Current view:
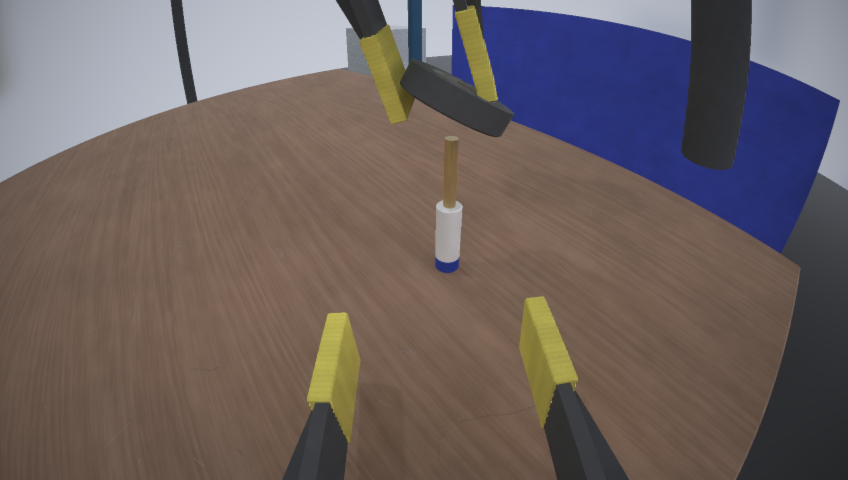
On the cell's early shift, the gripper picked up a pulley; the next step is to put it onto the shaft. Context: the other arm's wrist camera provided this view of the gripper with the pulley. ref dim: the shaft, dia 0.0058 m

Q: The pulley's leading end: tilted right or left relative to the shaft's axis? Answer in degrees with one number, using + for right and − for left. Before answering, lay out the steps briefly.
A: Leading end at (450, 108)
10 mm back along its center line: (462, 86)
If it were straight, that would be at (451, 84)
The difference has a component of 11.6 px right
At about 2.6 px/mm, that's 11.6 / 2.6 = 4.5 mm
Its back end leans asin(4.5 / 10) = 27° that way, so its leading end points left
=> -27
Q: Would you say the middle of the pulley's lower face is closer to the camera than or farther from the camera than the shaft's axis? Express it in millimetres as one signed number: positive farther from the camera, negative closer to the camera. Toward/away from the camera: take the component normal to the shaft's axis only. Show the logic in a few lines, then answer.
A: Leading end at (450, 108), shaft at (451, 138)
Gap along the axis ≈ 13.5 mm
Pushed straight on, it lands at (450, 140)
Its miss has a component of 1.9 px closer to the camera
Scale that way ≈ 0.83 px/mm
Offset = 1.9 / 0.83 = 2.3 mm
=> -2.3
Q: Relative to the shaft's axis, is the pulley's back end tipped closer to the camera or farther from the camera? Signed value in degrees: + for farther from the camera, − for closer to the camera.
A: 6
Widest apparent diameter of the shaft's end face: 14 px
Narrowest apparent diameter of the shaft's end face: 5 px
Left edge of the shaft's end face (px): (444, 138)
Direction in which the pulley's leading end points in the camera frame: [-0.45, 0.76, 0.47]
